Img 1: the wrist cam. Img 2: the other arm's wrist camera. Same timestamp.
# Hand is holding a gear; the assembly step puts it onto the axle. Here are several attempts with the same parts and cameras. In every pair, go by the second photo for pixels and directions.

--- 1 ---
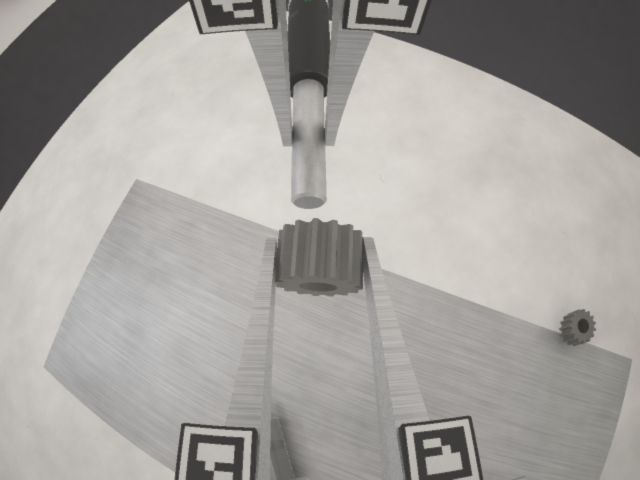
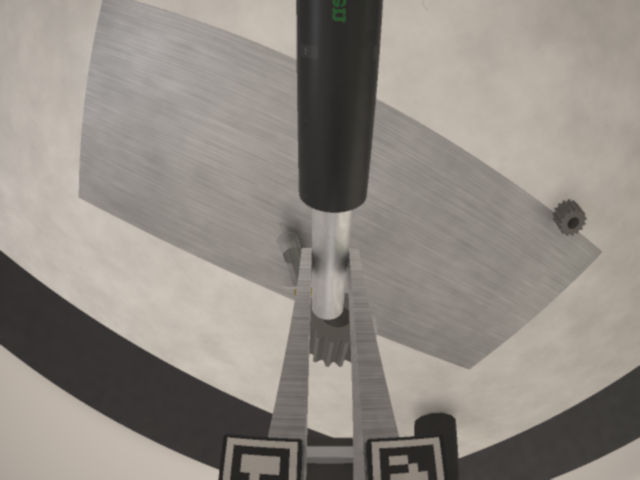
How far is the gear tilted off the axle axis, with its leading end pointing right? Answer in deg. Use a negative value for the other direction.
4

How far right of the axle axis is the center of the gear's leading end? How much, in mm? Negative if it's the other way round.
4

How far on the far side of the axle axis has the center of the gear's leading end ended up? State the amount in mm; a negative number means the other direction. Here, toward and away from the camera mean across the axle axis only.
5

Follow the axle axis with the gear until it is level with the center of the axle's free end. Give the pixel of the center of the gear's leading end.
(337, 300)

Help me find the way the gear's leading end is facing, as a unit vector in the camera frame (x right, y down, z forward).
[0.08, -0.78, -0.62]

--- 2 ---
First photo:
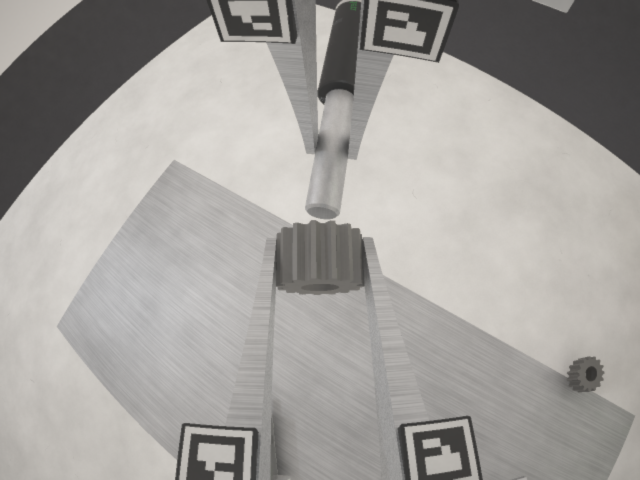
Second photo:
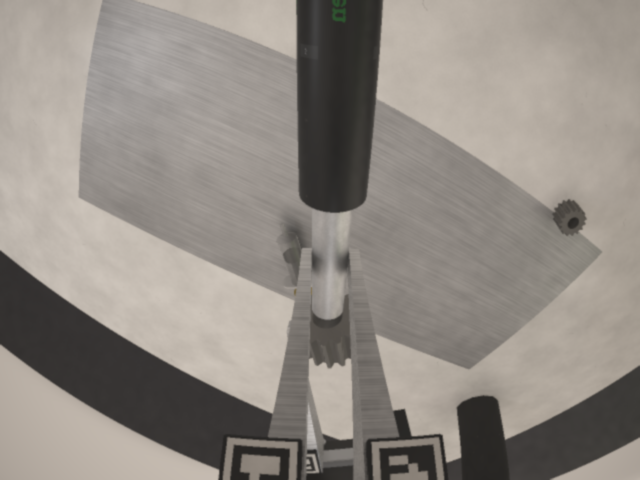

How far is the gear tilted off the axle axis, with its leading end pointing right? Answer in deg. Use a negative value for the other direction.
-10

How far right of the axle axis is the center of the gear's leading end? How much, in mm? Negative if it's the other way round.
0

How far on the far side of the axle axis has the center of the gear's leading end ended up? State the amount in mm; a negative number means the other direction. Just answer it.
2

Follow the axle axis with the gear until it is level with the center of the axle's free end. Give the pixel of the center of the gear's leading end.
(327, 304)

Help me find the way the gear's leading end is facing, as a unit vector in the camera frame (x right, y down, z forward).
[-0.16, -0.75, -0.64]

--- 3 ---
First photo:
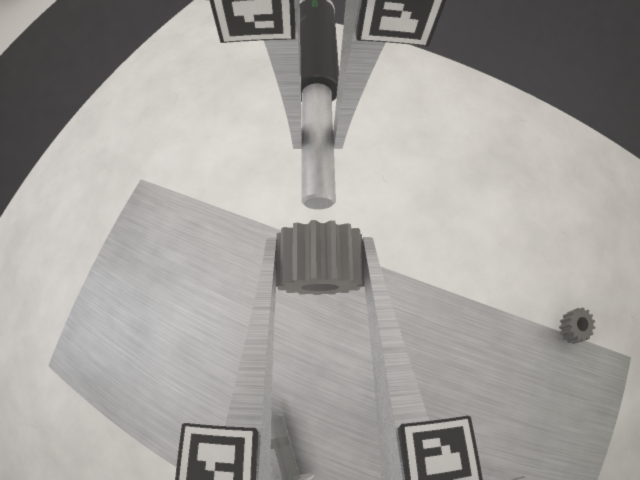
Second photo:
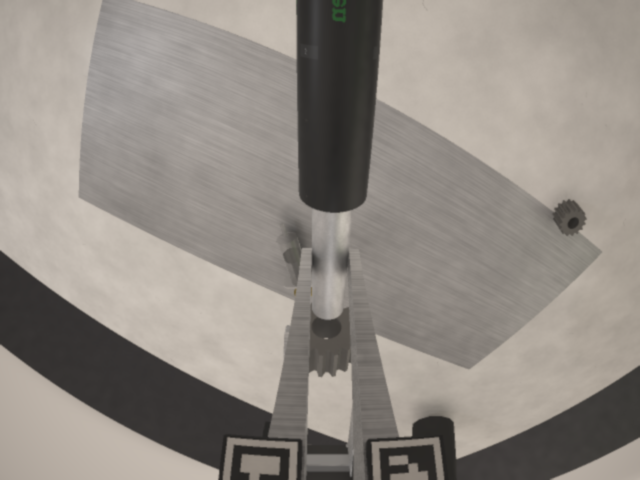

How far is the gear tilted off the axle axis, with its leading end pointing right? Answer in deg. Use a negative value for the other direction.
0

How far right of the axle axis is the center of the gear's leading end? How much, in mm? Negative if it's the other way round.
0

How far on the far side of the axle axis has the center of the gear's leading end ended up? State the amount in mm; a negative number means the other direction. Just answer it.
0

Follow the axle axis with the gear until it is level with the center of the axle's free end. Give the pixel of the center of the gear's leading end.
(327, 308)

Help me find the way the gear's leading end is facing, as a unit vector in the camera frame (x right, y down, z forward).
[0.01, -0.76, -0.65]

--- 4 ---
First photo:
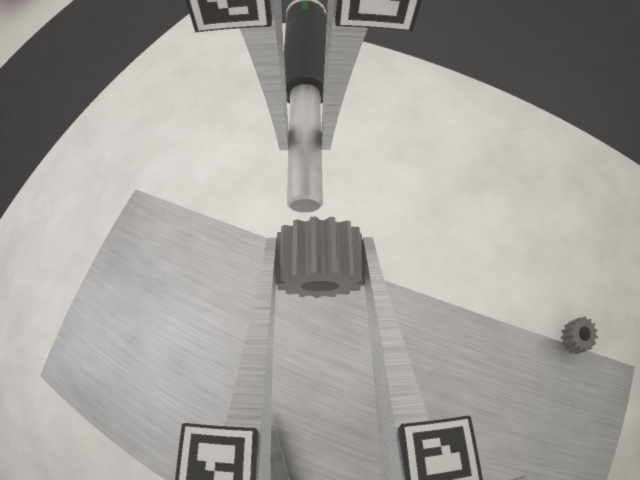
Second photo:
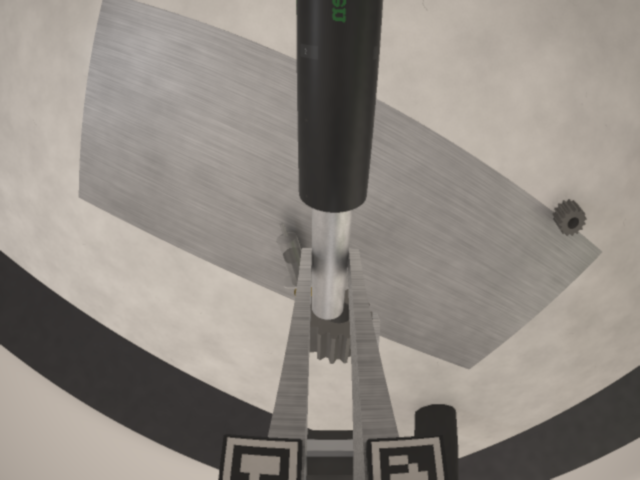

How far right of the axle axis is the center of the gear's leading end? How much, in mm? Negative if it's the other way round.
5

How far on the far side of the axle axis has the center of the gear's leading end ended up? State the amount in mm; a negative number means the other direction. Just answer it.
6

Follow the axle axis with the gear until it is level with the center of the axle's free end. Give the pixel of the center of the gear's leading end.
(339, 298)

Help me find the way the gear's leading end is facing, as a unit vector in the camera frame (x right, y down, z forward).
[0.01, -0.79, -0.61]
